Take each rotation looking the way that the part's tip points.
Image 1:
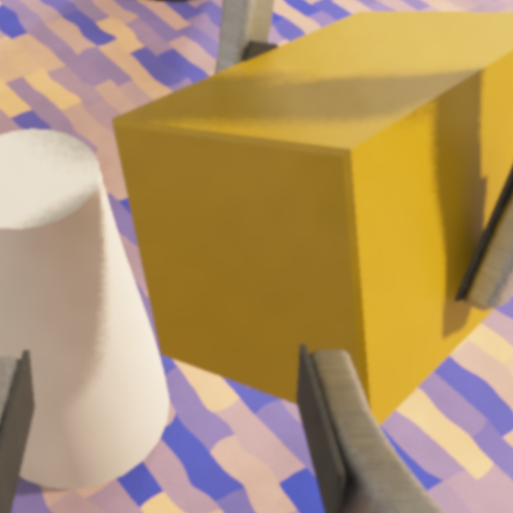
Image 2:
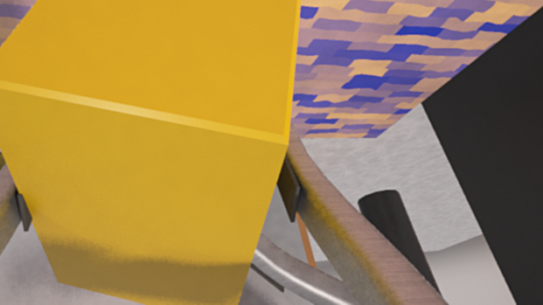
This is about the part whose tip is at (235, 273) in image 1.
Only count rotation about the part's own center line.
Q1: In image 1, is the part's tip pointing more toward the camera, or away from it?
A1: Toward
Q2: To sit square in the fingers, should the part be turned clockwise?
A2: No
